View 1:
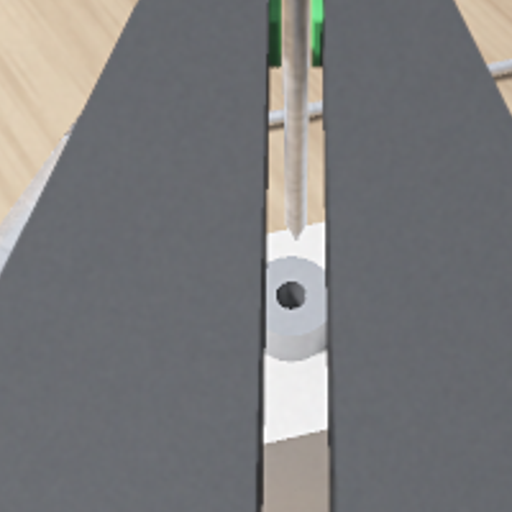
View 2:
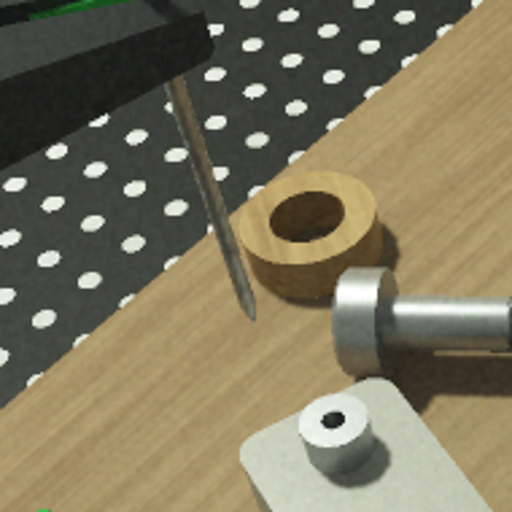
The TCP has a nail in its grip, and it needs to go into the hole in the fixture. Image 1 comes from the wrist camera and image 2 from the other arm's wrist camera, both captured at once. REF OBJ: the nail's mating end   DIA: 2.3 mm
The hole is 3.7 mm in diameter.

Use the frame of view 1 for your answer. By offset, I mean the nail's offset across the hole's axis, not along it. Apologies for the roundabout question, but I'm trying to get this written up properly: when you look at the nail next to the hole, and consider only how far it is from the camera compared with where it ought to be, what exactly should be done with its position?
Move it farther from the camera

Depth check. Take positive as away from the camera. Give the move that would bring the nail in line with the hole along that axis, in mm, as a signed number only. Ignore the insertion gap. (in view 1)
+6.5

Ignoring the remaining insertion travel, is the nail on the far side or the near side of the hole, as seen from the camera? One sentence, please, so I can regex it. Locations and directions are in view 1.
It is on the near side.
